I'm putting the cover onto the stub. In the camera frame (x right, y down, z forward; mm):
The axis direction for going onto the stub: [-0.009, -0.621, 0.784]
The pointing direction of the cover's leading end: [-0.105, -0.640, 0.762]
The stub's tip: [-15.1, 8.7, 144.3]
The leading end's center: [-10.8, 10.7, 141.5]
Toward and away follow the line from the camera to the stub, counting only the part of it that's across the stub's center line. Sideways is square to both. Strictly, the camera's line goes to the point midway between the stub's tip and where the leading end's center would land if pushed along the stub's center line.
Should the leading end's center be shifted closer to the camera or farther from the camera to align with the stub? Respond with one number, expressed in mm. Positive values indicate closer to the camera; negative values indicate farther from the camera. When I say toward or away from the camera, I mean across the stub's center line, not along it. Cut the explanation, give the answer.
-1
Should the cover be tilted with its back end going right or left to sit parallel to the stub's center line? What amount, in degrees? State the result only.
6 degrees left
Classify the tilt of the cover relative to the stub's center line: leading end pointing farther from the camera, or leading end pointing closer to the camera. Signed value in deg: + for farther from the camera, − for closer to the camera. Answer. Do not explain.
-1
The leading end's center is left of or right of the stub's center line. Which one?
Right
